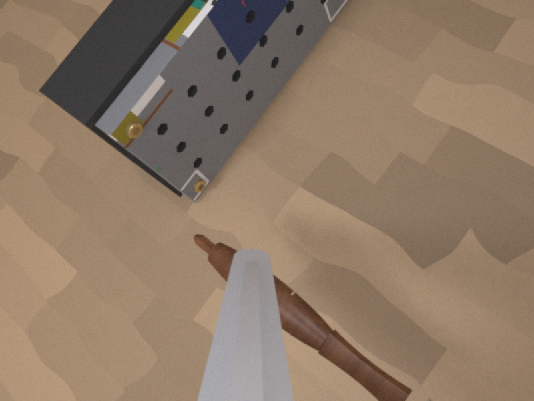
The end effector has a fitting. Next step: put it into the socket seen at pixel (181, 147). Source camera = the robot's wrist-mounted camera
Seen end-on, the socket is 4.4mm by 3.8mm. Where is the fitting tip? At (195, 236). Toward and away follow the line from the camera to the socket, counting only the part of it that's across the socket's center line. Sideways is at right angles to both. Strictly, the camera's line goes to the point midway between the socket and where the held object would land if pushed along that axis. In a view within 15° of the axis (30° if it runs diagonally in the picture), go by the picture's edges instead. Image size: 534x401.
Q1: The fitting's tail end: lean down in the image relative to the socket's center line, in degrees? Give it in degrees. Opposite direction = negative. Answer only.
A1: 1
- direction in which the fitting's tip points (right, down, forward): [-0.74, -0.52, 0.42]
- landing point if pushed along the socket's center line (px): (138, 191)
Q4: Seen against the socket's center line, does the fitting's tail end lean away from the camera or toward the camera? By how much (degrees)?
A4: away, 3°
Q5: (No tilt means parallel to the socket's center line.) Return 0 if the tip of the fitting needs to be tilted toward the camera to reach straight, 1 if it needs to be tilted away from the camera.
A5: 1
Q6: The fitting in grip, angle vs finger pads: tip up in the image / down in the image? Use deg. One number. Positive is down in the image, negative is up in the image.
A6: -17
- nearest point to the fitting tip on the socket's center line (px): (239, 186)
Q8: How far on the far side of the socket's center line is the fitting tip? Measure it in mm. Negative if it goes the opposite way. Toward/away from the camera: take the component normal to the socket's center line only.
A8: -3.7
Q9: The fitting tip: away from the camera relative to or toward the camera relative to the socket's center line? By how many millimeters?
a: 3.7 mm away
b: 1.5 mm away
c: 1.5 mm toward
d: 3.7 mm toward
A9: d
